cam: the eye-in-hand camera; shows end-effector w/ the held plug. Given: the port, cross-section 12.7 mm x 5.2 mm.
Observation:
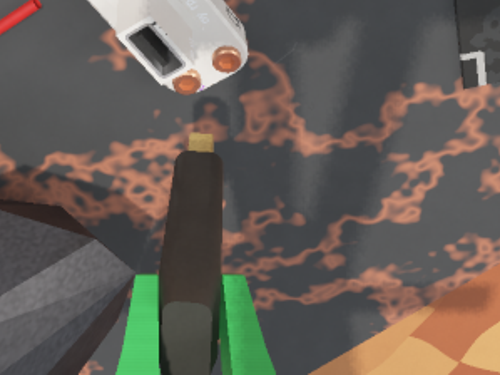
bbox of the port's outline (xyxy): [127, 25, 183, 76]
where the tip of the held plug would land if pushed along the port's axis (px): (195, 92)
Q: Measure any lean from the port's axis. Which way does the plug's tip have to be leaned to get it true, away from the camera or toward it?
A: Toward
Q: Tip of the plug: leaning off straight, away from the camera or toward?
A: Away
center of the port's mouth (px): (155, 51)
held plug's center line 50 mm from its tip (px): (187, 329)
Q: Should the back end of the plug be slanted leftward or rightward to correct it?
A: It should be slanted rightward.
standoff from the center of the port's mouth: 20.3 mm
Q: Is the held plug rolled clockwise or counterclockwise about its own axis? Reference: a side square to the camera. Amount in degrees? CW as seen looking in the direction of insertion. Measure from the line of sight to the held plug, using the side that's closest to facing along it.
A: counterclockwise, 2.3°
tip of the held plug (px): (200, 162)
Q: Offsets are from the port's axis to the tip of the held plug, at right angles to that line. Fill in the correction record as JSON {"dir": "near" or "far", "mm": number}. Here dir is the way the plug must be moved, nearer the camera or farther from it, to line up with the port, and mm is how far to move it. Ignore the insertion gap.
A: {"dir": "near", "mm": 11.5}
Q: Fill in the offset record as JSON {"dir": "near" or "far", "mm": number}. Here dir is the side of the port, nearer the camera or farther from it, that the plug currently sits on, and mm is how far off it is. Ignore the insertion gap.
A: {"dir": "far", "mm": 11.5}
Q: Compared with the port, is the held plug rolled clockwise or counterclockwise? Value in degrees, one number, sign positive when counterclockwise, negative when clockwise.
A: -35.7
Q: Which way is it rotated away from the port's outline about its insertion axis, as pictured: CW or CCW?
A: CW
